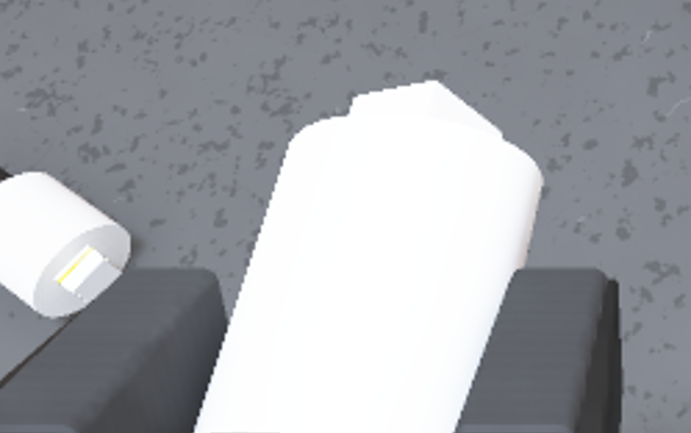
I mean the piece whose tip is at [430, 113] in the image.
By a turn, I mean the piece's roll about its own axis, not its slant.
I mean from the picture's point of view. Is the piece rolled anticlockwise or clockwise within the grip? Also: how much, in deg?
anticlockwise, 27 degrees
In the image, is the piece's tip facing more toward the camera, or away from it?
away
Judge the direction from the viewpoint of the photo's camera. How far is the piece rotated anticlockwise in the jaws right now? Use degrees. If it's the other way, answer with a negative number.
27
